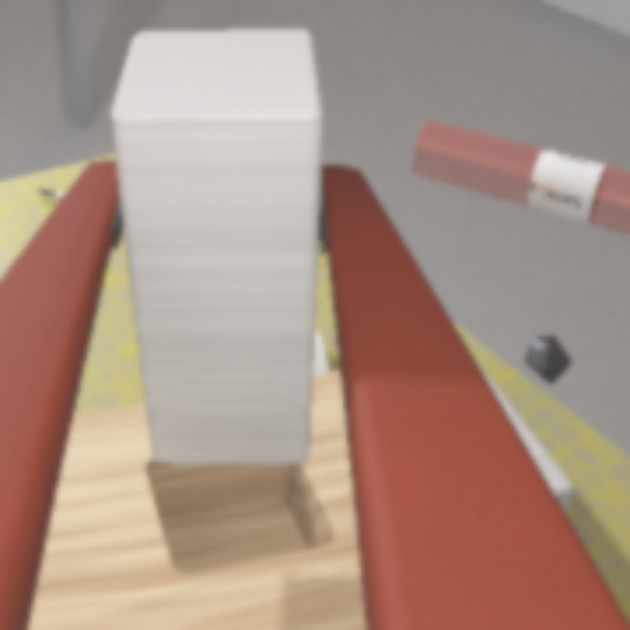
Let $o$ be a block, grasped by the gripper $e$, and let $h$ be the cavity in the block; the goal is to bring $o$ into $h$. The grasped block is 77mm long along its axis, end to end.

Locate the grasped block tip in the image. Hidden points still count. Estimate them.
(232, 408)

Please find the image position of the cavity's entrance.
(236, 500)

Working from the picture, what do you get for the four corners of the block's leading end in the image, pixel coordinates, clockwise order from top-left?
(166, 359), (301, 358), (306, 462), (155, 462)

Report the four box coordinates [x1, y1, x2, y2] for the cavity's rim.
[142, 433, 339, 577]

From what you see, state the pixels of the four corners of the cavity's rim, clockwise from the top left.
(142, 458), (288, 433), (339, 543), (175, 577)

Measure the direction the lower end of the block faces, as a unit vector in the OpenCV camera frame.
[0.01, 0.88, 0.48]

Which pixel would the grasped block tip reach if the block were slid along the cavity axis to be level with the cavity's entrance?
(231, 479)

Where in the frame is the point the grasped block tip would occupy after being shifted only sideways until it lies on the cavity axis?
(237, 429)

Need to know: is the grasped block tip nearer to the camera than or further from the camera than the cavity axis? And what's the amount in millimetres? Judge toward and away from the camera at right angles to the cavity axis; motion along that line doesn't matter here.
Further, 6.3 mm

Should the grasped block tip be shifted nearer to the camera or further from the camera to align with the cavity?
Nearer

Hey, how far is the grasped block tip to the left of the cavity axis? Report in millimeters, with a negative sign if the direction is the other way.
+1.2

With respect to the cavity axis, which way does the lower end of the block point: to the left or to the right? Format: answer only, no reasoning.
Right

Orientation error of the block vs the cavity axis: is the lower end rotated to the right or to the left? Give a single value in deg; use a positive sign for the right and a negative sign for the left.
+2

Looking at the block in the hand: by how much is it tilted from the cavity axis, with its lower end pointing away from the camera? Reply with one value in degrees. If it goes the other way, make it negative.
+4

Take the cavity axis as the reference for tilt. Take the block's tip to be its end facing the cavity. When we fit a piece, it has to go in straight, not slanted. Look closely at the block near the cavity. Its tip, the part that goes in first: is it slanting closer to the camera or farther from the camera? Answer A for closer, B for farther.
B

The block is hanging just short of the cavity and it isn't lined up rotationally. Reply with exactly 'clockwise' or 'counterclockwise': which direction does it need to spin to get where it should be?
counterclockwise

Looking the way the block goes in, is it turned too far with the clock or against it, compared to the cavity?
With it

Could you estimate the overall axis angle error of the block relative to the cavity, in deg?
4°
